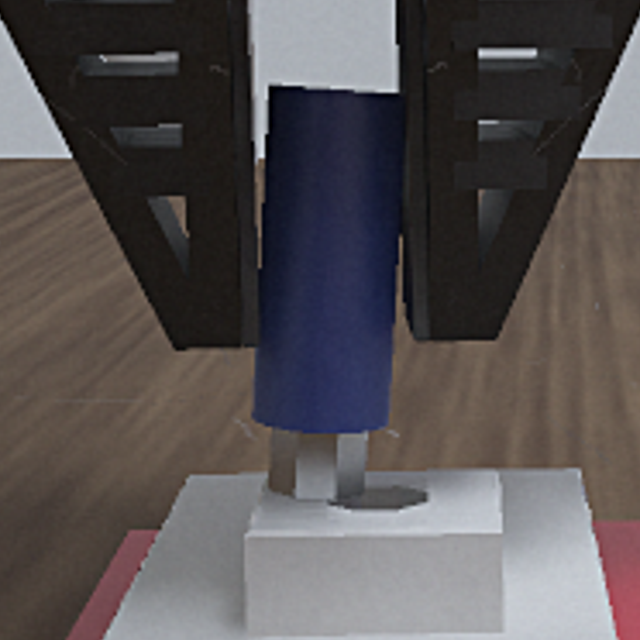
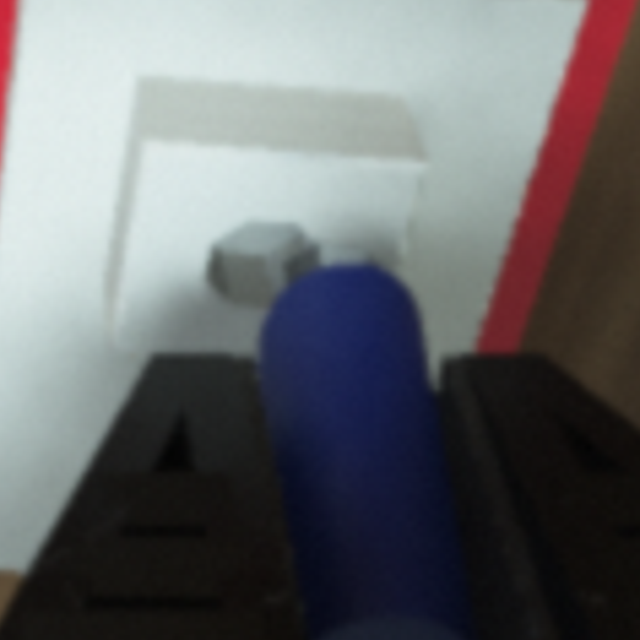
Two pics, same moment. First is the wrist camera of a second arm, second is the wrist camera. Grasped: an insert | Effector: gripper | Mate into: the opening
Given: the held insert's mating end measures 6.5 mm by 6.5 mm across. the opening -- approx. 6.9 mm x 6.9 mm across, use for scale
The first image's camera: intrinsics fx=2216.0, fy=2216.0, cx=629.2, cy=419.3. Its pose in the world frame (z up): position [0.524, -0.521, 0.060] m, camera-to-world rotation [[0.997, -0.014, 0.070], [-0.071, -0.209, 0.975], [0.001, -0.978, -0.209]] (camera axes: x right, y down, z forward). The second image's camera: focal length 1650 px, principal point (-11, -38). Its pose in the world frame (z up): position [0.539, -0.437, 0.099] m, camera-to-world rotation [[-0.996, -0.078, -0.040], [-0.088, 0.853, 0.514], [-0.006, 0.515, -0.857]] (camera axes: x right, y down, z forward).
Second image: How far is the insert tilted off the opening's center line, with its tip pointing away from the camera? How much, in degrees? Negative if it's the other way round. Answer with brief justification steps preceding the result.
If it were straight, the insert would be seen about 43° from end-on
It's seen about 45° from end-on
Its back end leans 45 - 43 = 2° farther from the camera, so its tip points closer to the camera
Answer: -2
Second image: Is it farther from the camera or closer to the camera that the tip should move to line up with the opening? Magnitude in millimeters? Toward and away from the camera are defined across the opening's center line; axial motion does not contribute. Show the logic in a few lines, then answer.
The second image: tip at (332, 280), opening at (263, 265)
The first image: tip at (316, 491), opening at (378, 498)
Let g be the gap along the axis, d the offset away from the second image's camera, and s the offset to the right in the second image
s ≈ 3.9 mm
In the second image it looks 1.6 mm out along the axis: 0.67 g + 0.74 d - 0.02 s = 1.6
In the first image it looks 0.6 mm out along the axis: 0.97 g + 0.23 d - 0.07 s = 0.6
Solving: g = 0.5 mm, d = 1.8 mm
Answer: closer, 1.8 mm
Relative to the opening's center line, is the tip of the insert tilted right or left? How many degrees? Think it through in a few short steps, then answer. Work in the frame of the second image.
Tip at (332, 280)
20 mm back along its center line: (364, 560)
If it were straight, that would be at (399, 547)
The difference has a component of 37.5 px left
At about 19.78 px/mm, that's 37.5 / 19.78 = 1.9 mm
Its back end leans asin(1.9 / 20) = 5° that way, so its tip points right
Answer: right, 5°
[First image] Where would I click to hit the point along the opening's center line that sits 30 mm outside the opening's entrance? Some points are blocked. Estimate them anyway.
(368, 60)
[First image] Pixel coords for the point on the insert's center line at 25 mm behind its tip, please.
(336, 128)
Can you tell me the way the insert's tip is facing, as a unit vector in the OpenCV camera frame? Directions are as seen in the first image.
[-0.07, 0.99, 0.14]
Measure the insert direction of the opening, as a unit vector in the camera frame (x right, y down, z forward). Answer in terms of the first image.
[0.00, 0.98, 0.21]
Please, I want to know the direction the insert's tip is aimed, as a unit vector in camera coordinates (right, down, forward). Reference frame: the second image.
[0.09, -0.56, 0.82]
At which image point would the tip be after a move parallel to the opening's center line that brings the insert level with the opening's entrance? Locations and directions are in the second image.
(330, 275)
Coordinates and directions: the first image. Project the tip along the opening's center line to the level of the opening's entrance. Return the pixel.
(316, 497)
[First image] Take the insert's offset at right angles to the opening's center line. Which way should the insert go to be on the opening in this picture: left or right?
right
